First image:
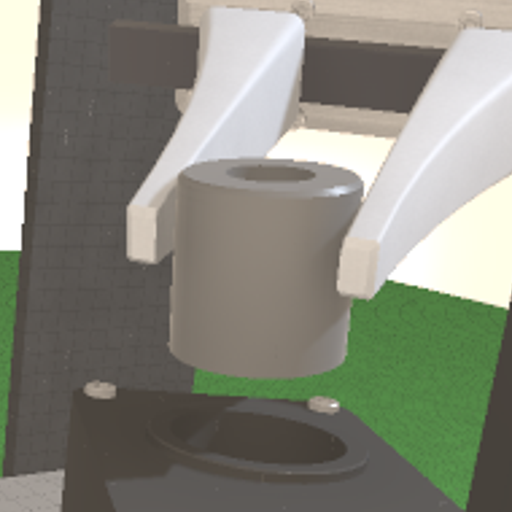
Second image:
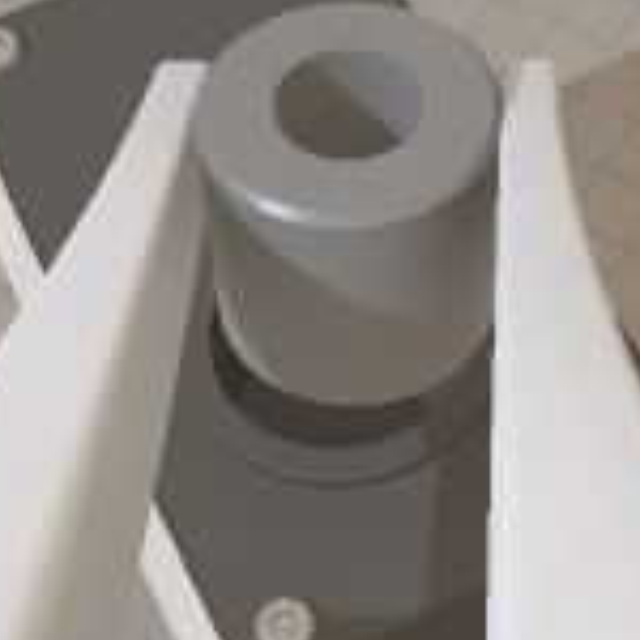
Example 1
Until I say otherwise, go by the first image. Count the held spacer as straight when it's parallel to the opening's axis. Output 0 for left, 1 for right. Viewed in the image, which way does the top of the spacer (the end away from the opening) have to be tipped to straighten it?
1
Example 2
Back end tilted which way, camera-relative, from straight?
Toward the camera.
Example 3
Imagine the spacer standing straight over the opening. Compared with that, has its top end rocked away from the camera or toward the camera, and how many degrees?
Toward the camera, 7 degrees.
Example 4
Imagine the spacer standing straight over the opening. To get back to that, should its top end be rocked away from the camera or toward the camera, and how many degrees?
Away from the camera, 7 degrees.
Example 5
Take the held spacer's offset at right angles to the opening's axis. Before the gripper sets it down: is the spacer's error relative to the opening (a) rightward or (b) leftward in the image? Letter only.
b
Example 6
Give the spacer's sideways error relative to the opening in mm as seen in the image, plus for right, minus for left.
-2.3 mm
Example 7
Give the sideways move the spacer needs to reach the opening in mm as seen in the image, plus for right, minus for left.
+2.3 mm
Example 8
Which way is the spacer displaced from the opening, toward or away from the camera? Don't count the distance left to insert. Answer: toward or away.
away
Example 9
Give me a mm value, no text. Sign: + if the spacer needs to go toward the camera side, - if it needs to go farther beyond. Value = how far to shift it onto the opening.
3.8
